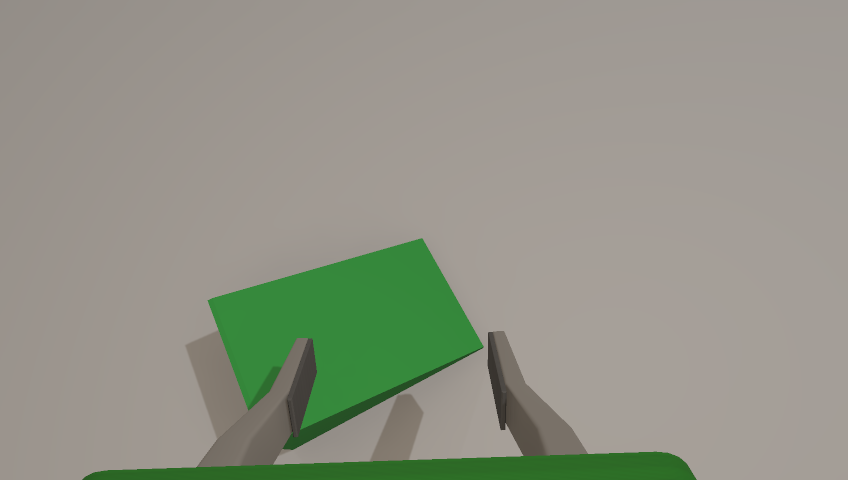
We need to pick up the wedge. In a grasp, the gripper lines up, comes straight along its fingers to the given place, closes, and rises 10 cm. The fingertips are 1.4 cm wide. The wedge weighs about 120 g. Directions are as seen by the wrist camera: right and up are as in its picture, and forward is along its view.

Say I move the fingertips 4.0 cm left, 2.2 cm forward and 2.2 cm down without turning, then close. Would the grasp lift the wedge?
No.

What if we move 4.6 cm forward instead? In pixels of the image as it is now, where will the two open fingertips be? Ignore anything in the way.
[337, 331] and [474, 326]

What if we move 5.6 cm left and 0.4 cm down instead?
[152, 365] and [324, 359]

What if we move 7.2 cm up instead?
[315, 144] and [487, 137]
